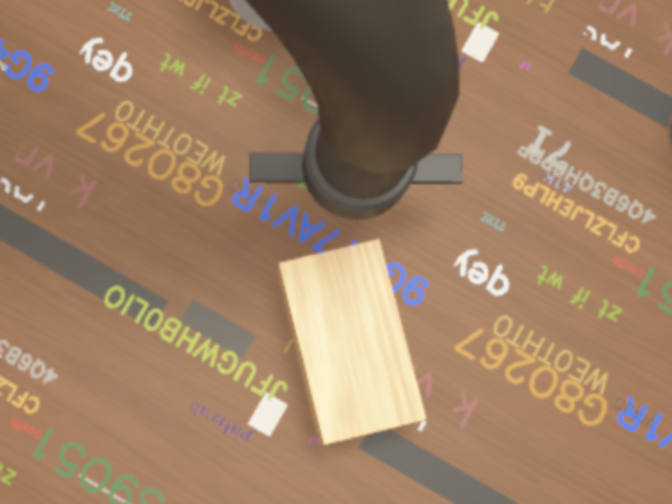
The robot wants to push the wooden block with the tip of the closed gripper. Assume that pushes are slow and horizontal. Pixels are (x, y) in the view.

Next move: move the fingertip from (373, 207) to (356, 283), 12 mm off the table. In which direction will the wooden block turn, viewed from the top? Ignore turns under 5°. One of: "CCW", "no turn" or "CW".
no turn
